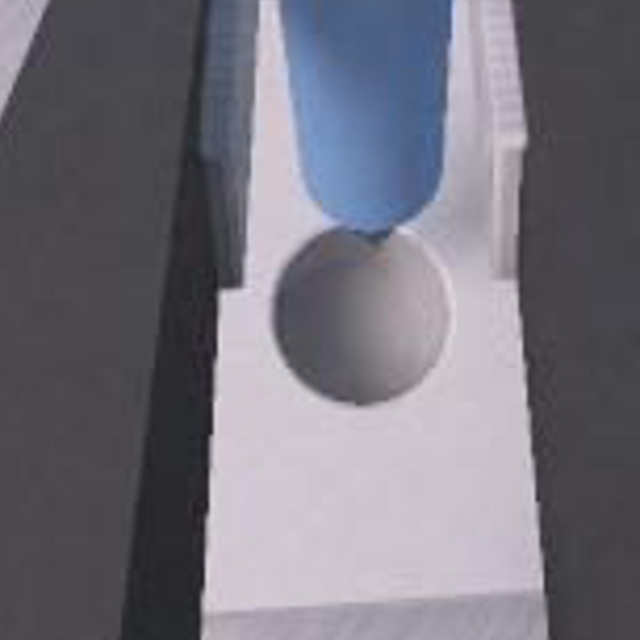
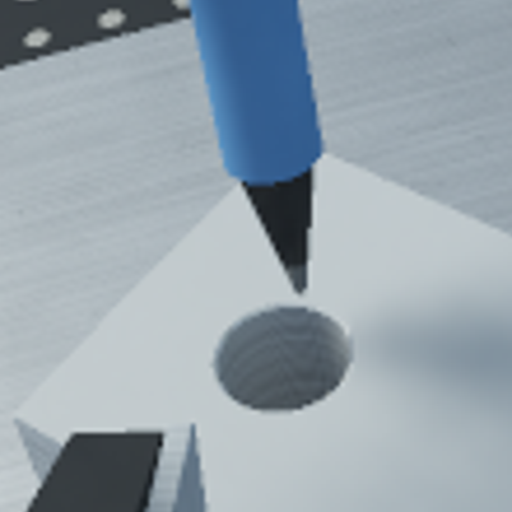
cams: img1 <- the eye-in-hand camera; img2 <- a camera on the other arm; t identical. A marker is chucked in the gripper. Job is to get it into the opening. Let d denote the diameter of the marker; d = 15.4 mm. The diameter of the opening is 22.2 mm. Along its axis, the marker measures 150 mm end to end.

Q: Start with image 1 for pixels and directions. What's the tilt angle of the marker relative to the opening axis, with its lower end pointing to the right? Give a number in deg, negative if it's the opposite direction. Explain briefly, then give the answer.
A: Lower end at (375, 243)
50 mm back along its center line: (368, 75)
If it were straight, that would be at (437, 129)
The difference has a component of 68.0 px to the left
At about 10.4 px/mm, that's 68.0 / 10.4 = 6.5 mm
Its top leans asin(6.5 / 50) = 7° that way, so its lower end points to the right
Final answer: 7

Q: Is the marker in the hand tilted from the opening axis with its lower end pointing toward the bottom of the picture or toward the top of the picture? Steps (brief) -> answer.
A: Lower end at (375, 243)
50 mm back along its center line: (368, 75)
If it were straight, that would be at (437, 129)
The difference has a component of 53.2 px toward the top of the picture
At about 10.17 px/mm, that's 53.2 / 10.17 = 5.2 mm
Its top leans asin(5.2 / 50) = 6° that way, so its lower end points toward the bottom of the picture
Final answer: Down

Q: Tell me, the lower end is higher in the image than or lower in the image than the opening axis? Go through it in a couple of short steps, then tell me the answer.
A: Lower end at (375, 243), opening at (363, 310)
Gap along the axis ≈ 9.9 mm
Pushed straight in, it lands at (365, 260)
Its miss has a component of 50.5 px toward the top of the picture
Scale that way ≈ 8.17 px/mm
Offset = 50.5 / 8.17 = 6.2 mm
Final answer: Higher
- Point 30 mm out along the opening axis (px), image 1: (394, 260)
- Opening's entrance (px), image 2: (283, 356)
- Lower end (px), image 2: (301, 292)
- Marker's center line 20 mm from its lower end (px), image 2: (280, 191)
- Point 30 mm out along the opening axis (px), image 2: (255, 228)
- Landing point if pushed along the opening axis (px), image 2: (309, 332)

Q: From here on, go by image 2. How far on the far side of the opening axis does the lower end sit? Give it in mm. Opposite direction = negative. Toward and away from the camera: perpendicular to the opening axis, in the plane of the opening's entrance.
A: 3.8
